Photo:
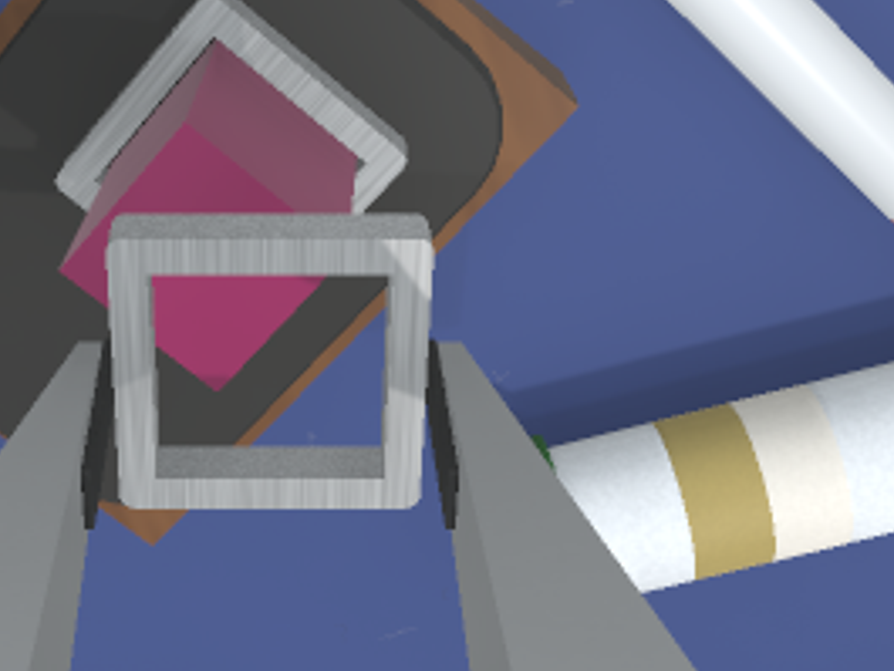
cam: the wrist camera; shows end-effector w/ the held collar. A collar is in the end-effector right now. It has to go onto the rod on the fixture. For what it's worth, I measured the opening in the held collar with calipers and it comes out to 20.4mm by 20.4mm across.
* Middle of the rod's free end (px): (201, 262)
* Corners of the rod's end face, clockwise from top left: (184, 121), (347, 253), (217, 392), (58, 270)

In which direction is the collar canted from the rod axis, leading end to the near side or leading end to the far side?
Near side

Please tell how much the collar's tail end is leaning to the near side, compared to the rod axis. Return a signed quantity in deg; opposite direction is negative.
-3
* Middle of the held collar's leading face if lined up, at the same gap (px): (193, 292)
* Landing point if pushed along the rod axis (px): (275, 318)
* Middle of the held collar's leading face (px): (269, 350)
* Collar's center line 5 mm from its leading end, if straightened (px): (265, 375)

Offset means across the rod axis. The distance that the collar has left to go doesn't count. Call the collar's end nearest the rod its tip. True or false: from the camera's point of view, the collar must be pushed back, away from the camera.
False

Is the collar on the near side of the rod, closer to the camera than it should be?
No
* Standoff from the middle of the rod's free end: 6.9 mm

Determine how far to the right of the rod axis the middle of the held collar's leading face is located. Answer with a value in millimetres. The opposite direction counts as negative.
+7.8

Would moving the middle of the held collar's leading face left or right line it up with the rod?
Left
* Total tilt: 6 deg
